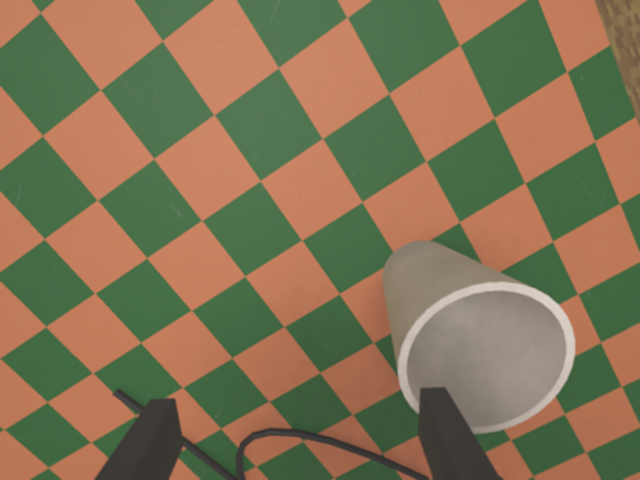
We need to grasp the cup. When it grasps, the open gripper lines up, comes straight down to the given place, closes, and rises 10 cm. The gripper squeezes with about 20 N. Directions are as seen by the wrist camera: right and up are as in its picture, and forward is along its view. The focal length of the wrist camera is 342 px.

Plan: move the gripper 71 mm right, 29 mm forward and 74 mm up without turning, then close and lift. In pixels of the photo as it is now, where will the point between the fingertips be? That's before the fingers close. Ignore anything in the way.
(453, 227)

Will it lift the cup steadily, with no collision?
No.

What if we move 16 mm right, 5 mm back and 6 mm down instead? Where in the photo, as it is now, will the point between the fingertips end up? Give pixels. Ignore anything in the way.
(342, 441)

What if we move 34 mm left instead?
(210, 417)

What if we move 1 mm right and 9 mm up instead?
(301, 393)

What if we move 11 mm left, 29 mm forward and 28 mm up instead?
(280, 326)

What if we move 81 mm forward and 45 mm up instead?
(307, 278)

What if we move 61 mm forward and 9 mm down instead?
(306, 376)

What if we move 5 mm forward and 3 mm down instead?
(300, 419)

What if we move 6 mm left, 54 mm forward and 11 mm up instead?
(294, 346)
